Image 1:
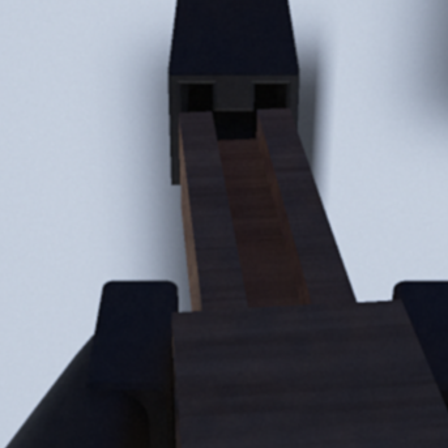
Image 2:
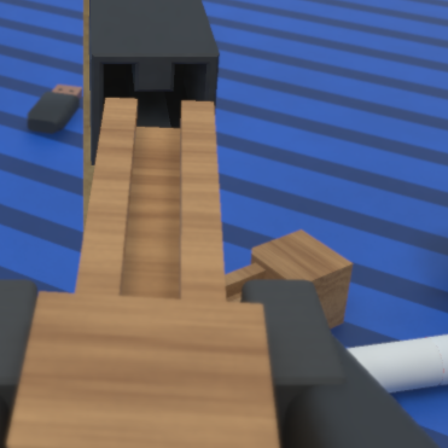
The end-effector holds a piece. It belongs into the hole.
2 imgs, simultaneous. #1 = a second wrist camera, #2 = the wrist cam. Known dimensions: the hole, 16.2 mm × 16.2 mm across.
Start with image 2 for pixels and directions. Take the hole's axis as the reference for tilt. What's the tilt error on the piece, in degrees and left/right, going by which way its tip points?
5° right
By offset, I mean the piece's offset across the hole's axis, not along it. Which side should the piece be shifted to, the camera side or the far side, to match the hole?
The camera side, 0.8 mm.
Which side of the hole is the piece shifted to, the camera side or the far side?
The far side, 0.8 mm.
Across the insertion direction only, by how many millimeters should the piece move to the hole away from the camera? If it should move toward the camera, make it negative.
-0.8 mm
